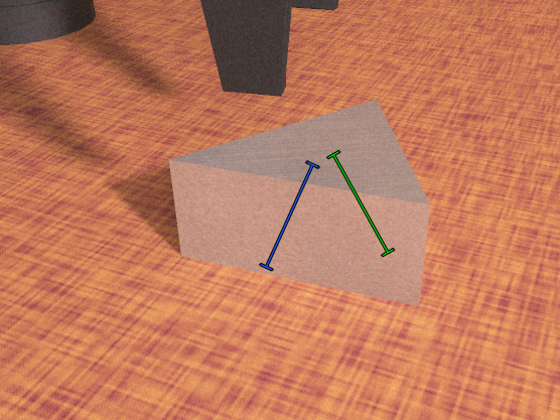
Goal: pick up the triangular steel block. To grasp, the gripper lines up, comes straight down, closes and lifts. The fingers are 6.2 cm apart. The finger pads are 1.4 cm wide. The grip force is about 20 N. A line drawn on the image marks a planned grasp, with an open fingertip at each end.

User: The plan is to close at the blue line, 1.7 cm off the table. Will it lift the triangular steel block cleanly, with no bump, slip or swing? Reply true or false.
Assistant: false
